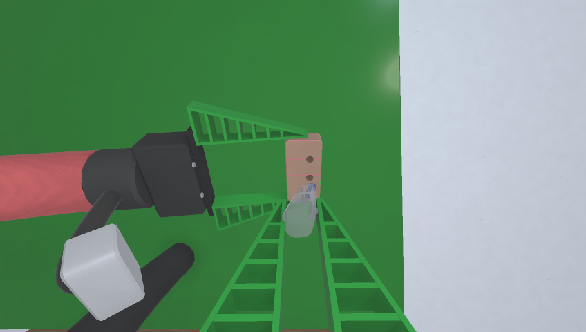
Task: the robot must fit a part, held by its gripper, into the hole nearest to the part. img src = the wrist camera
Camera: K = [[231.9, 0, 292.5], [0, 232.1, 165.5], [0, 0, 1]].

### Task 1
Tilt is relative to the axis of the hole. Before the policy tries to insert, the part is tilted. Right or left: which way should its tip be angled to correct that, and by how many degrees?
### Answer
Left, 10 degrees
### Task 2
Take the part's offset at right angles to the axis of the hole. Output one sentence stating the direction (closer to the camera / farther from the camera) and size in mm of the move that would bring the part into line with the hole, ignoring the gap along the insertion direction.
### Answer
Move it 3.3 mm closer to the camera.
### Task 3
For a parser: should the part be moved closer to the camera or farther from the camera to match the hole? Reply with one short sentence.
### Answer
It should be moved closer to the camera.
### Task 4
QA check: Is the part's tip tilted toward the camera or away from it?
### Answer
The tip is tilted 17° away from the camera.
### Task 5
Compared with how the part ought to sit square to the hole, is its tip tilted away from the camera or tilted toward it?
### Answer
Away from the camera
